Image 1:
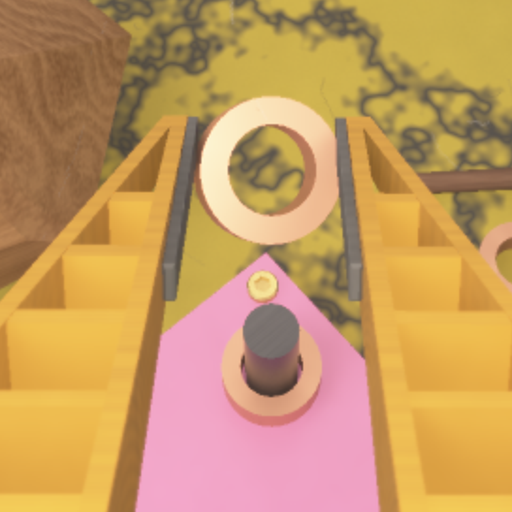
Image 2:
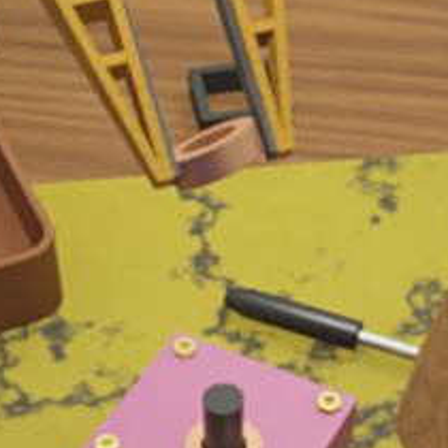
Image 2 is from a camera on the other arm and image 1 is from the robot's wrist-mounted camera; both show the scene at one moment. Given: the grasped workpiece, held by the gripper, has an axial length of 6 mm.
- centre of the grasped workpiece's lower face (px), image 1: (262, 169)
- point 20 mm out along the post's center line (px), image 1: (270, 281)
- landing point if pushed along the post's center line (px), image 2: (222, 388)
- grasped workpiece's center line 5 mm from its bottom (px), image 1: (270, 169)
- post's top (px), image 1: (271, 330)

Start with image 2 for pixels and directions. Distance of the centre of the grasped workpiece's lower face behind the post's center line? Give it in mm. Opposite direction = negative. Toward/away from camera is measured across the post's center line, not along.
3
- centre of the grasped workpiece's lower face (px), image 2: (220, 169)
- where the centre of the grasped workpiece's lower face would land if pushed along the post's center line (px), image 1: (265, 346)

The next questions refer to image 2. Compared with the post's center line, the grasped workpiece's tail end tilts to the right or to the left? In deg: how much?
23° left
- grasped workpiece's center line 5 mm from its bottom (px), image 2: (210, 144)
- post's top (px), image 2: (223, 397)

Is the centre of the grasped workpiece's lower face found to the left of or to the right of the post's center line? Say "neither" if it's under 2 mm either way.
neither

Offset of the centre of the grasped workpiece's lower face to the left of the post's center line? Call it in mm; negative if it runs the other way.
0

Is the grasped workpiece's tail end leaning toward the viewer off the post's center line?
no

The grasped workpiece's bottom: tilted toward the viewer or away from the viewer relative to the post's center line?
toward
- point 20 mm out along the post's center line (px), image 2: (222, 335)

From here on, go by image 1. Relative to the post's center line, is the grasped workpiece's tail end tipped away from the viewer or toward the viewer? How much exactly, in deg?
30° toward

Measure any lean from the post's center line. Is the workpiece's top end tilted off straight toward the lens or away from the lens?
Toward the lens, 30 degrees.
